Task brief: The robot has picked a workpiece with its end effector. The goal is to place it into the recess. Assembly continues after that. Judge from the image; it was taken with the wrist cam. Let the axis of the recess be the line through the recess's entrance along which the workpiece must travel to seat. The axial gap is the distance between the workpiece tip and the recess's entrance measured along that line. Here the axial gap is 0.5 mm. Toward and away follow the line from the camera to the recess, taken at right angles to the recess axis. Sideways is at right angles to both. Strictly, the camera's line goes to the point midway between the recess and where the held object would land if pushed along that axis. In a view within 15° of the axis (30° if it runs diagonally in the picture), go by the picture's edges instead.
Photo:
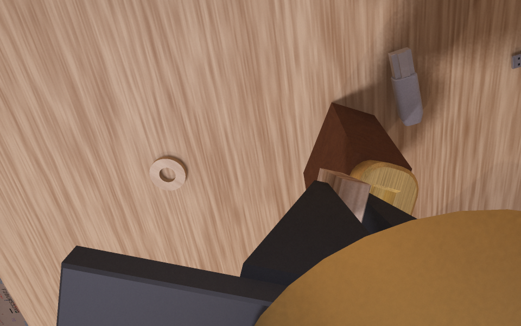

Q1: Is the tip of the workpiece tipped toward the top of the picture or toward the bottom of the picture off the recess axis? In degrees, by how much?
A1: 1.7° up

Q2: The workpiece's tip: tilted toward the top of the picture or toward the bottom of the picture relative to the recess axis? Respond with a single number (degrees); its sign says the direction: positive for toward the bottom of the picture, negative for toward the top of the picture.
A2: -1.7

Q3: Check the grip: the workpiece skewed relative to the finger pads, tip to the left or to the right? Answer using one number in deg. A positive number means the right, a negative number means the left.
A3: 0.0

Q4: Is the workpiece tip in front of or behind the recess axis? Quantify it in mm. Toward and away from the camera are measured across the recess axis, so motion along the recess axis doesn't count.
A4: 25.9 mm in front

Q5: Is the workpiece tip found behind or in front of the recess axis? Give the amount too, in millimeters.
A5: 25.9 mm in front

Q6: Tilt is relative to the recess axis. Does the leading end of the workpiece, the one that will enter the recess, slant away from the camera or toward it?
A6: away

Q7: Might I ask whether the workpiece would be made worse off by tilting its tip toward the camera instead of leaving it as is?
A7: No

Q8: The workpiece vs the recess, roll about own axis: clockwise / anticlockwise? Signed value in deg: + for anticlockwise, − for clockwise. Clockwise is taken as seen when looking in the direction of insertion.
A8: 3.5
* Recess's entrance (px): x=380, y=210
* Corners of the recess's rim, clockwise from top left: x=375, y=186, x=397, y=193, x=385, y=233, x=362, y=227
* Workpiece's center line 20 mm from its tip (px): x=338, y=198
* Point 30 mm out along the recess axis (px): x=413, y=226
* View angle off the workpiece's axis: 15.7°
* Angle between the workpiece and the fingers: 13.1°
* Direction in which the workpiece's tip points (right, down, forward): [-0.06, -0.09, 0.99]
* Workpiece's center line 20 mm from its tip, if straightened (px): x=340, y=198
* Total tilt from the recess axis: 2.3°
